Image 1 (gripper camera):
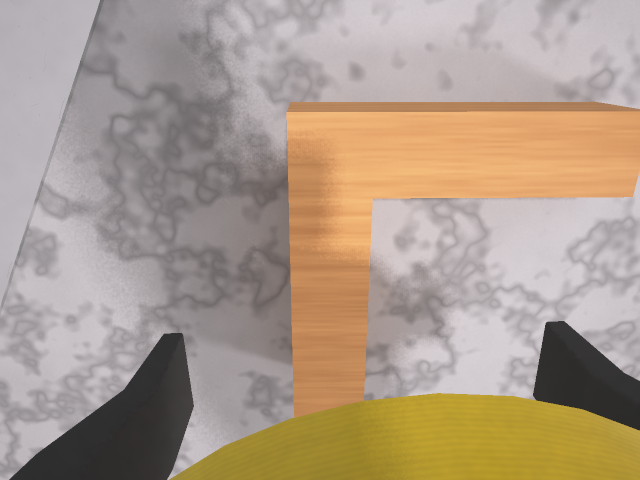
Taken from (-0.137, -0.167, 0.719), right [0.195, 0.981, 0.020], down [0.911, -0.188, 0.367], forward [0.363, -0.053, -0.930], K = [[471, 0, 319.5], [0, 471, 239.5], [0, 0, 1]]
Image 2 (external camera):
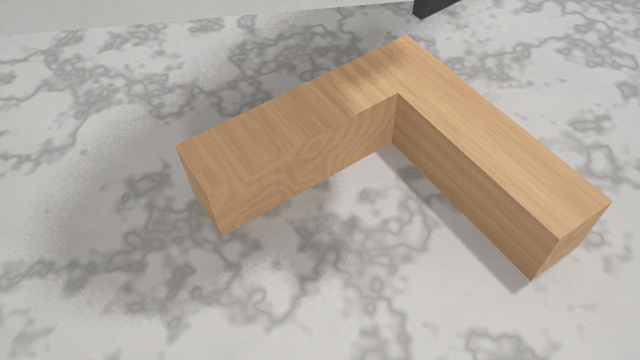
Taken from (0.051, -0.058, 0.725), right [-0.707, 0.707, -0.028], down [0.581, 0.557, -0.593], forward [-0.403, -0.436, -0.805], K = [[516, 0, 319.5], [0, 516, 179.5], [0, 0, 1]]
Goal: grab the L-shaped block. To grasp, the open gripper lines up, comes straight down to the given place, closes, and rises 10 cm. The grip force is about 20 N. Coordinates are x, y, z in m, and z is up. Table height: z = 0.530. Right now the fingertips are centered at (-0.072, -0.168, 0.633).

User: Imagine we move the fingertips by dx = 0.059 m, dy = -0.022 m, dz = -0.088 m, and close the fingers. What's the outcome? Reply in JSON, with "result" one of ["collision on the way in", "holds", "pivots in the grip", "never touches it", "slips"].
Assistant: {"result": "holds"}

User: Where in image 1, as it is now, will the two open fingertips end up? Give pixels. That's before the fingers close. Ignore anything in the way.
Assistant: (227, 364) and (402, 358)

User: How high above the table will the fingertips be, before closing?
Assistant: 0.015 m
